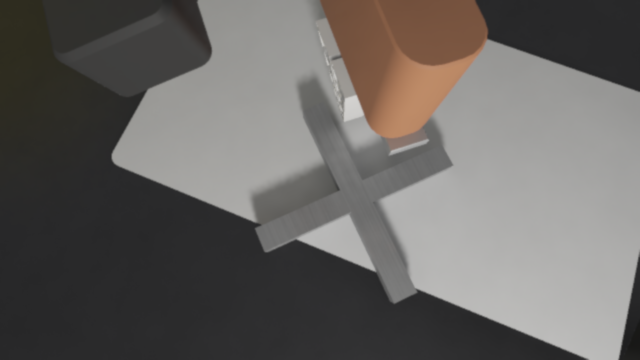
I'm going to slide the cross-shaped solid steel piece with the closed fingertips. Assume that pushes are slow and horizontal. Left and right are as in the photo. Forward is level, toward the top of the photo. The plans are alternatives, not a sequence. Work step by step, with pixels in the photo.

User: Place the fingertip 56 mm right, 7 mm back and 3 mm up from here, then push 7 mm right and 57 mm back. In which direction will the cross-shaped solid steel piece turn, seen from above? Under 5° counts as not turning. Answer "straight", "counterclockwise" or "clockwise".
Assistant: Center of mass: (355, 197)
Path: (427, 121) to (443, 197)
Looking along the push, its line passes 60 mm left of the center of mass.
Pushing on the left turns it clockwise.
Answer: clockwise

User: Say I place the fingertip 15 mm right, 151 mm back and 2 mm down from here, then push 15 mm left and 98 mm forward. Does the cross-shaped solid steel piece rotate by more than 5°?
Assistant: Center of mass: (355, 197)
Path: (378, 331) to (351, 183)
The line of the push goes through the center of mass.
That leaves almost no lever to turn it.
Answer: No.

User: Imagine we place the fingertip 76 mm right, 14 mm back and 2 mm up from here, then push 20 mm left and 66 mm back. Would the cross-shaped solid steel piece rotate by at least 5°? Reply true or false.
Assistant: Center of mass: (355, 197)
Path: (455, 130) to (434, 221)
Looking along the push, its line passes 56 mm left of the center of mass.
Pushing on the left turns it clockwise.
Answer: true

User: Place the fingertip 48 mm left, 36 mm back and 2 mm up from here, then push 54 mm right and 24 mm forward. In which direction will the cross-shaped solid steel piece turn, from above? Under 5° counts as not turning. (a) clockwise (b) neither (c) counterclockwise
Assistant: Center of mass: (355, 197)
Path: (283, 159) to (358, 127)
Looking along the push, its line passes 46 mm left of the center of mass.
Pushing on the left turns it clockwise.
Answer: a

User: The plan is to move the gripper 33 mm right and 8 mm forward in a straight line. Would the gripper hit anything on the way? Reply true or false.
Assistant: Path of the gripper's tip: (350, 113) to (395, 104)
Height above the table: 6 mm to 6 mm
Nothing is in the way.
Answer: false

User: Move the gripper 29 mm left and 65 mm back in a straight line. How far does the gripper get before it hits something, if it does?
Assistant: Path of the gripper's tip: (350, 113) to (311, 200)
Height above the table: 6 mm to 6 mm
After 10 mm, a finger hits the cross-shaped solid steel piece at (338, 133).
Answer: About 10 mm

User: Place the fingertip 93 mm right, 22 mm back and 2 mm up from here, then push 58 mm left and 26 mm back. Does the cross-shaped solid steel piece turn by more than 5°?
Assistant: Center of mass: (355, 197)
Path: (479, 141) to (401, 176)
The line of the push goes through the center of mass.
That leaves almost no lever to turn it.
Answer: No

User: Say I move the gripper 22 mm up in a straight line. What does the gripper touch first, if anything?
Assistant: Path of the gripper's tip: (350, 113) to (353, 100)
Height above the table: 6 mm to 28 mm
Nothing is in the way.
Answer: Nothing
